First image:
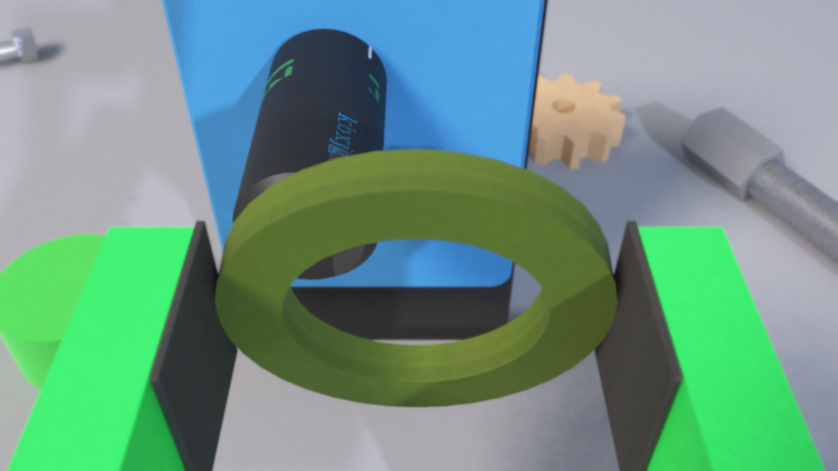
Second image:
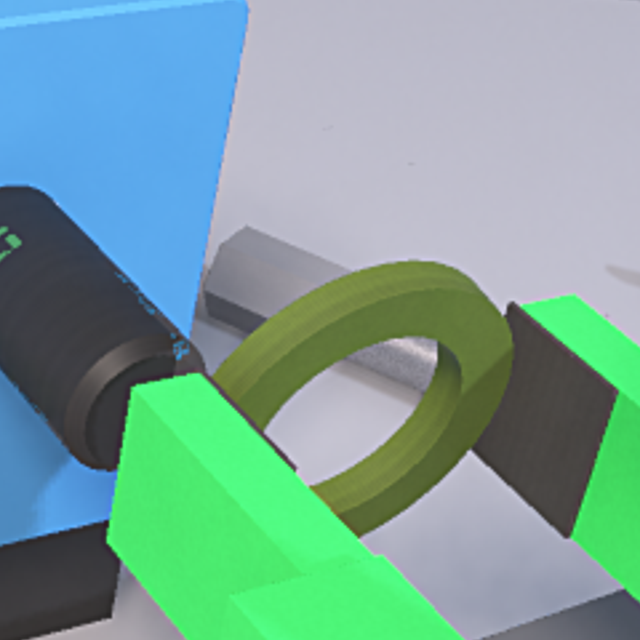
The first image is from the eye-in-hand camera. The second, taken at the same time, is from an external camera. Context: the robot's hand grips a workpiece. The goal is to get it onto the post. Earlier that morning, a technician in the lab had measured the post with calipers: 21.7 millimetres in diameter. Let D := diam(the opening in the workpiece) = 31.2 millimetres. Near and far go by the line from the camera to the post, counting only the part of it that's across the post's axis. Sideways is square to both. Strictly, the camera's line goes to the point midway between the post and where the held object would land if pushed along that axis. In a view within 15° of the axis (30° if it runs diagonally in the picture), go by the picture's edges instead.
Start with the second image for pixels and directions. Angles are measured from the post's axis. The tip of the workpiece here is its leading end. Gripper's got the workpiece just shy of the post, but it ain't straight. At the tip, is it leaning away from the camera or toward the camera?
Toward
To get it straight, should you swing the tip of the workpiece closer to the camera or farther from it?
farther
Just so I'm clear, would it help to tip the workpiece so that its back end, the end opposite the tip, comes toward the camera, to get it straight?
Yes
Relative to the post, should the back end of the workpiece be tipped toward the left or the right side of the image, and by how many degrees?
Toward the right side, 6 degrees
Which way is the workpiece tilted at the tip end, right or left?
Right
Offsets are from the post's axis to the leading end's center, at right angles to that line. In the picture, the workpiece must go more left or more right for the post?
More left
